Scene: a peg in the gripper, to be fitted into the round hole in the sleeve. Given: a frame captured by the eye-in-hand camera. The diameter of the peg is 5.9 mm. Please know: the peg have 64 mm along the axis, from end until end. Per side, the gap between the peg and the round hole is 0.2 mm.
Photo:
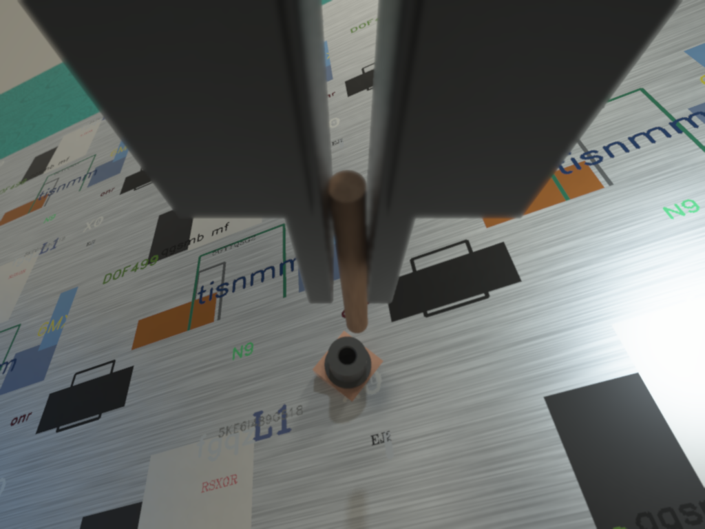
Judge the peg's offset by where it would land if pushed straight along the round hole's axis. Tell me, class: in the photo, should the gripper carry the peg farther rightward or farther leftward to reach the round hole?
It should carry it farther leftward.
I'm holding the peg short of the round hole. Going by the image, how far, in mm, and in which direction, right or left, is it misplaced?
3.6 mm, right
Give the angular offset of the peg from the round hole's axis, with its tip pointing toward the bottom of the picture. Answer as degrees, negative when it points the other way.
3
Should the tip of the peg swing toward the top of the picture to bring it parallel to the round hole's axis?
Yes
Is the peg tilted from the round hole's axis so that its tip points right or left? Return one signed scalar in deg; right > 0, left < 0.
1
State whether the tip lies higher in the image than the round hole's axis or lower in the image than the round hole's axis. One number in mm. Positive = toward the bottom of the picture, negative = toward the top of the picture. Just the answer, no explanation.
0.1
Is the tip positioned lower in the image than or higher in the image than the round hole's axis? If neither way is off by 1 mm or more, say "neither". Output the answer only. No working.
neither
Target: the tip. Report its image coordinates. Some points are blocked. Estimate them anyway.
[357, 323]
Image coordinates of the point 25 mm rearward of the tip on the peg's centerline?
[354, 287]
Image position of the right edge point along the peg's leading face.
[367, 322]
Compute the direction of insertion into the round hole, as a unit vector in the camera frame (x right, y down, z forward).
[0.01, 0.38, 0.92]
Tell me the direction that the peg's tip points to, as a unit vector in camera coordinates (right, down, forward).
[0.04, 0.43, 0.90]
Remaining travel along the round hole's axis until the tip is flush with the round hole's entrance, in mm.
Can't tell exactly from nearly end-on: roughly 27 to 46 mm. A look from the side would help.
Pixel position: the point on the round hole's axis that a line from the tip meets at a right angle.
[343, 322]
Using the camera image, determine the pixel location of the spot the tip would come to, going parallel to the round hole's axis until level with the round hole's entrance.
[357, 356]
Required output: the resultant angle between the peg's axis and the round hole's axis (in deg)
3
